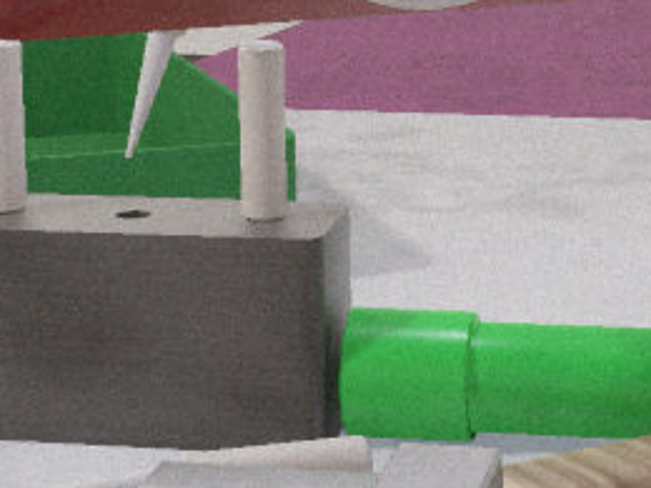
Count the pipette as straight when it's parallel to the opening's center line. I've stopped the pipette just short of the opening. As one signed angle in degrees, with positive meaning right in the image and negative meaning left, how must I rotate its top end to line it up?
-17°

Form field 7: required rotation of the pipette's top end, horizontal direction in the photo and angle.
Left, 17°
